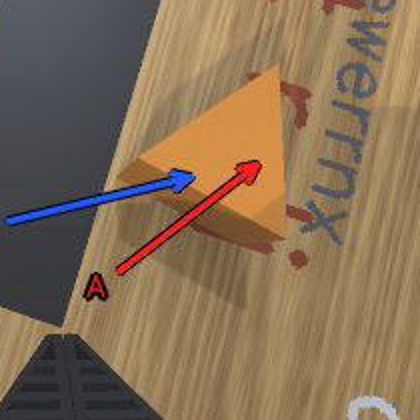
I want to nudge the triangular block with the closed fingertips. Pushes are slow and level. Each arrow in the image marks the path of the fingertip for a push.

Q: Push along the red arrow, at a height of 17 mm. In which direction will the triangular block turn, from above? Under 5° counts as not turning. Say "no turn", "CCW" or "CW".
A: CCW
